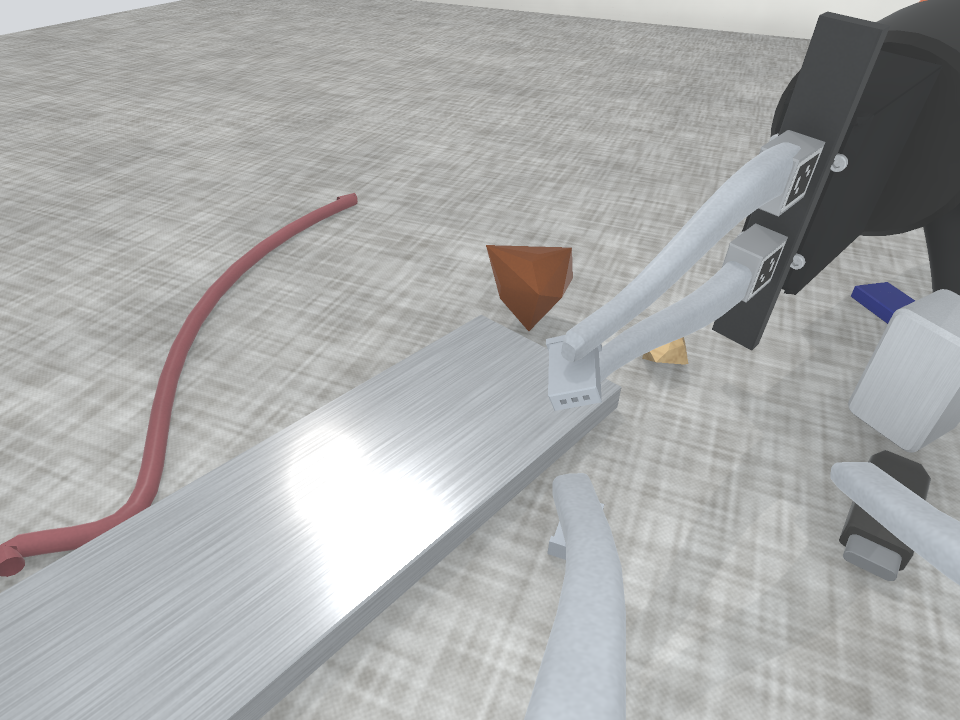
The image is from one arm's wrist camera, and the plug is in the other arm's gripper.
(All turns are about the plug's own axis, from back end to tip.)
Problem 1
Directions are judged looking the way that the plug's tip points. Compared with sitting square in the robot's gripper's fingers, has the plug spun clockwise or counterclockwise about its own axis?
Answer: Clockwise
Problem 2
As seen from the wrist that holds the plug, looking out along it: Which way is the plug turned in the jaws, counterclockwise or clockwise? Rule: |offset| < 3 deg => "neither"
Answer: Clockwise
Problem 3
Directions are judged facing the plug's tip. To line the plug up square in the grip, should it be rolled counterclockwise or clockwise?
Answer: Clockwise
